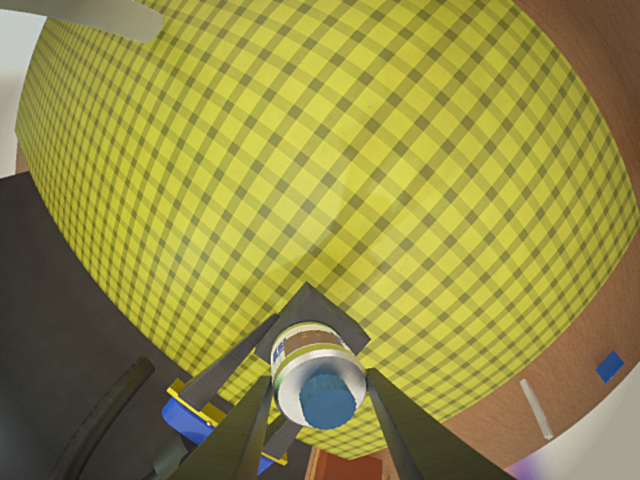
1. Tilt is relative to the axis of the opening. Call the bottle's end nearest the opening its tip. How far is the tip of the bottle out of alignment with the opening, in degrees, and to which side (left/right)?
6 degrees, left
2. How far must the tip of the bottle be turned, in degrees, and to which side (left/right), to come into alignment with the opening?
6 degrees, right
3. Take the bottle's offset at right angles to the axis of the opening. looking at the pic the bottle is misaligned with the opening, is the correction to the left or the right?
to the right
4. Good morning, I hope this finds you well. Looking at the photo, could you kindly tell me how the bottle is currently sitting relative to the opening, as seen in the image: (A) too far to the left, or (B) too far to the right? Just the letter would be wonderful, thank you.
A
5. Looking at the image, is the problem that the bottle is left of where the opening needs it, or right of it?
It's left of it.
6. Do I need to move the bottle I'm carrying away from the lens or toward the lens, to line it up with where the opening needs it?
I need to move it away from the lens.
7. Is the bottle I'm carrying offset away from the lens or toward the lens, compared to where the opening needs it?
It's offset toward the lens.
